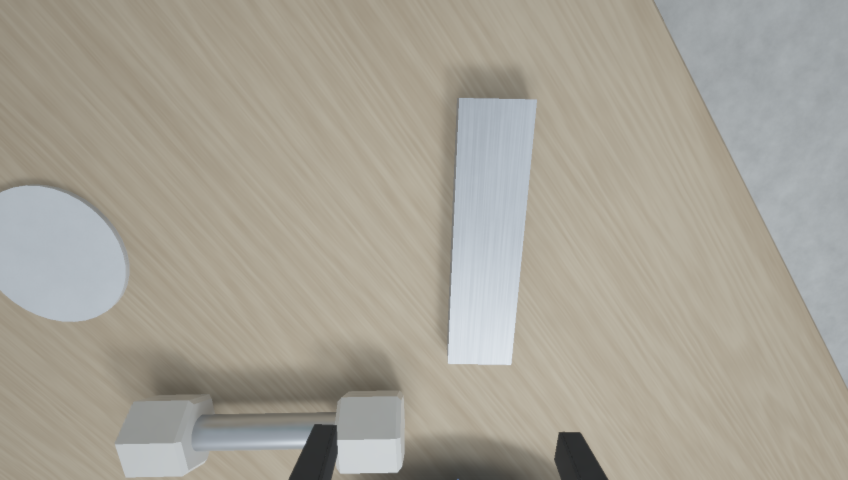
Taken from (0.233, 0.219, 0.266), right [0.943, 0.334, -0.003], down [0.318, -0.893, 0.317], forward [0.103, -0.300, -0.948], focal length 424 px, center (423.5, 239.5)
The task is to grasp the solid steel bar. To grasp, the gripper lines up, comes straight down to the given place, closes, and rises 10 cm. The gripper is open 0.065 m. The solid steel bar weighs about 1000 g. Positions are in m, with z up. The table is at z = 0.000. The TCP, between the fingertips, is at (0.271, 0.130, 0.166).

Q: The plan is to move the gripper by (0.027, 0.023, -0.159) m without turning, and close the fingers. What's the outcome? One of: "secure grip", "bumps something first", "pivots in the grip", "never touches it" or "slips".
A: secure grip

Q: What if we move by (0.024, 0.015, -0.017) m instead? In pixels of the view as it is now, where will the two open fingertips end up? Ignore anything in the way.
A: (428, 385) and (625, 391)

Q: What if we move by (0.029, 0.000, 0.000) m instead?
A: (428, 464) and (641, 470)

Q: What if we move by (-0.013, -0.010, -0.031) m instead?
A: (313, 387) and (489, 393)

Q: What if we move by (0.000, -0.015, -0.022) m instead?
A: (338, 422) and (519, 427)
